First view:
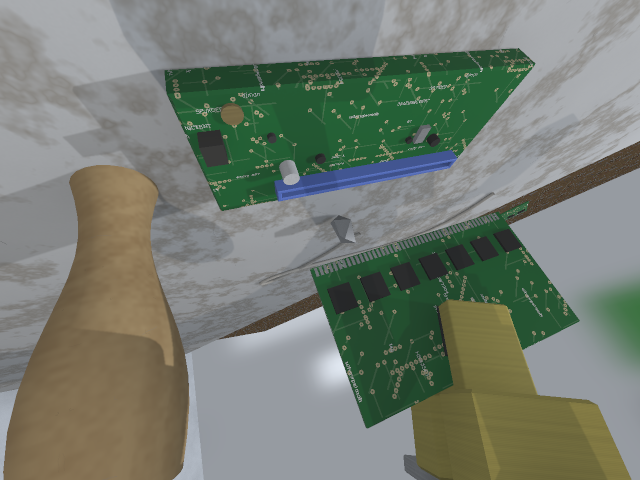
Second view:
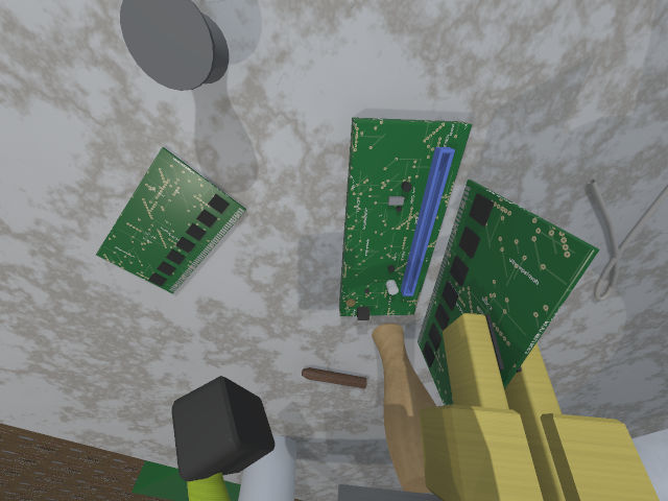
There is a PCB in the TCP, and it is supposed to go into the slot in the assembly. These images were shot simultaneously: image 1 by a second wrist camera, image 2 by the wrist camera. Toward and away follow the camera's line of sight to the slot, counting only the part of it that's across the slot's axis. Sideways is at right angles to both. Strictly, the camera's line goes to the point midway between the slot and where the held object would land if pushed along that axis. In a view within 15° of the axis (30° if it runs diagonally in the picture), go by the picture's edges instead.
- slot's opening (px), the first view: (373, 179)
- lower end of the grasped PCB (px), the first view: (413, 237)
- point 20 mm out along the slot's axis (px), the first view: (389, 209)
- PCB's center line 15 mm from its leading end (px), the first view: (430, 267)
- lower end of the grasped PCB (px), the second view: (438, 276)
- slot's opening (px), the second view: (424, 236)
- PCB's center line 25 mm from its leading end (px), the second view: (463, 312)
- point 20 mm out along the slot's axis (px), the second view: (437, 253)
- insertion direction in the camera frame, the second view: [-0.06, -0.55, 0.83]
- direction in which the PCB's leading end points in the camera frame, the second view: [-0.07, -0.52, 0.85]
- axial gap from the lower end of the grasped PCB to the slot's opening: 40 mm
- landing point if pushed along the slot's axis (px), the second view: (413, 236)
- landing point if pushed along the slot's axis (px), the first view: (378, 169)
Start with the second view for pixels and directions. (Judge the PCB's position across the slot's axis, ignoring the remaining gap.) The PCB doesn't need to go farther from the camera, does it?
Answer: Yes, it does.
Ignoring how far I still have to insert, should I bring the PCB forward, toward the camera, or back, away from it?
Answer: I should bring it back.
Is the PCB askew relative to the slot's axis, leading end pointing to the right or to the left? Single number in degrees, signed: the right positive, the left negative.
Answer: -1.5
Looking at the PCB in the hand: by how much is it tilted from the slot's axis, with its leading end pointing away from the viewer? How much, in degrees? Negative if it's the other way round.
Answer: 1.4
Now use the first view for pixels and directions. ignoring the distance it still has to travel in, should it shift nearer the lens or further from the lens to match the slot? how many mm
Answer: further from the lens, 6 mm
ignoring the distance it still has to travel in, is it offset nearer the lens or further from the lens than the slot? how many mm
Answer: nearer the lens, 6 mm
